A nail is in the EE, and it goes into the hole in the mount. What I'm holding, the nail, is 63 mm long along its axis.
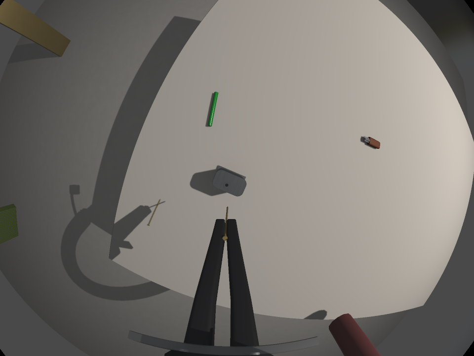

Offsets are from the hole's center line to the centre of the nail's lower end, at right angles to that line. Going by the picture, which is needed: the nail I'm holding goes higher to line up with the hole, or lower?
higher
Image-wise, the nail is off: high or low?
Low
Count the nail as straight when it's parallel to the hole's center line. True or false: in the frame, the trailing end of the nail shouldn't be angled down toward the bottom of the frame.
True
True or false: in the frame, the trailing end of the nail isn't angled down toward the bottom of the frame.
False
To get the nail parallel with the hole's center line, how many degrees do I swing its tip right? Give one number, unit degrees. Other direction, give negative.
-3
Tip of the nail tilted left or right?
Right
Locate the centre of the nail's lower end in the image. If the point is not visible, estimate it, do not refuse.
(227, 206)
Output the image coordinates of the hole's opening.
(226, 185)
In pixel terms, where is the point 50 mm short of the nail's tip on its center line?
(225, 230)
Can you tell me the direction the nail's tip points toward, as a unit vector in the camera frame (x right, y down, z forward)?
[0.00, -0.26, 0.97]
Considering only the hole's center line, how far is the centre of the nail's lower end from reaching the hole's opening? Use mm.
Can't tell exactly from nearly end-on: probably 56 to 84 mm. A side view would settle it.
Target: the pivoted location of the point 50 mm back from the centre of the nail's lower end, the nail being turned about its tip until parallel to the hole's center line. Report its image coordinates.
(228, 221)
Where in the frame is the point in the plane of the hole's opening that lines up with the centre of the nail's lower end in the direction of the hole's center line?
(226, 193)
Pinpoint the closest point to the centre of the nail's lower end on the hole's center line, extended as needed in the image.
(227, 195)
